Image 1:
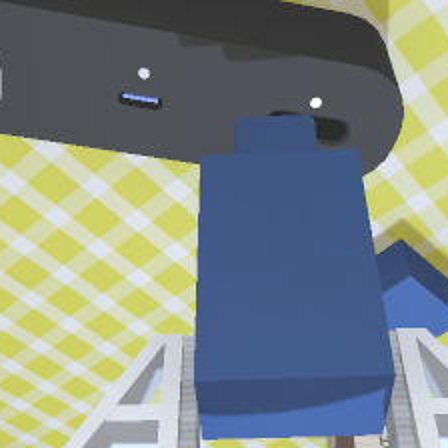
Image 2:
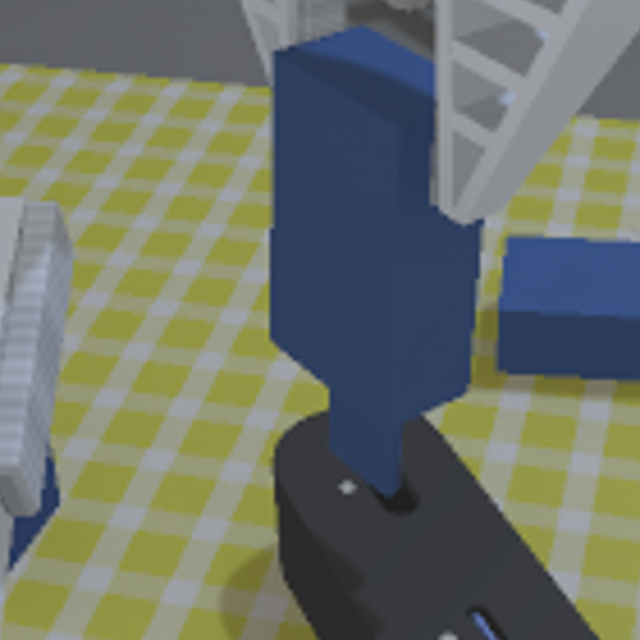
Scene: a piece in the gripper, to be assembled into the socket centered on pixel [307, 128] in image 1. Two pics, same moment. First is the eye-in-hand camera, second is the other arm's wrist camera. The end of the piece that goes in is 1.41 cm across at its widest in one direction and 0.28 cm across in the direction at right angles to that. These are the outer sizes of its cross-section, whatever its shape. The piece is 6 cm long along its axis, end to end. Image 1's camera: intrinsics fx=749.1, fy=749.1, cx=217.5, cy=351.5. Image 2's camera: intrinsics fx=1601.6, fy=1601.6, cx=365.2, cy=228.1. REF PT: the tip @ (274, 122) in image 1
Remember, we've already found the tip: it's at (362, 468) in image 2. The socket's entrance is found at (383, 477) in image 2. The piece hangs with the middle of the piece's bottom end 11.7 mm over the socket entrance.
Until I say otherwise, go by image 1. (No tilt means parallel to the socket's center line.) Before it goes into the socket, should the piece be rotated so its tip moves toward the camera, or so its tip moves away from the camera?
It should be rotated so its tip moves away from the camera.
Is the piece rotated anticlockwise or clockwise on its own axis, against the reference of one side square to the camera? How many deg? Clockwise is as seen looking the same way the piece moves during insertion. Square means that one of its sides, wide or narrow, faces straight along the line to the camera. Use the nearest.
3.1° clockwise
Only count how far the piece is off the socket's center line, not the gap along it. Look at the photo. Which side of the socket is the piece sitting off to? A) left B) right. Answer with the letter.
A
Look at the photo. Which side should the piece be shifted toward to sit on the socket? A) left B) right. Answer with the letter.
B
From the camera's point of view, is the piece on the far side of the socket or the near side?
The near side
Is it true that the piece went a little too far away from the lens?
No
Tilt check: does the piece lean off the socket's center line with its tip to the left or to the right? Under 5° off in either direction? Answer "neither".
neither
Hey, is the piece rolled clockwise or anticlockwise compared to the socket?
Anticlockwise
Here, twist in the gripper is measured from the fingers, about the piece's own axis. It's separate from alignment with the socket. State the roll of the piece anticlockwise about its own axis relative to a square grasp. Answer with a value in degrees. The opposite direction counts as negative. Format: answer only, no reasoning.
0.8
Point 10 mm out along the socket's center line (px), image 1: (311, 158)
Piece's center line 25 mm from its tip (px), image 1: (280, 220)
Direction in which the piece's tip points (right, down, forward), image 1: [0.00, -0.80, 0.60]
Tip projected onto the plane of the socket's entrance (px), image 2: (365, 531)
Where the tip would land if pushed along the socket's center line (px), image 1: (270, 87)
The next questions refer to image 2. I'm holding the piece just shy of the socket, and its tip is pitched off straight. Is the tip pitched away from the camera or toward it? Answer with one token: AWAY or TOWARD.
TOWARD
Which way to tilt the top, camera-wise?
Toward the camera.
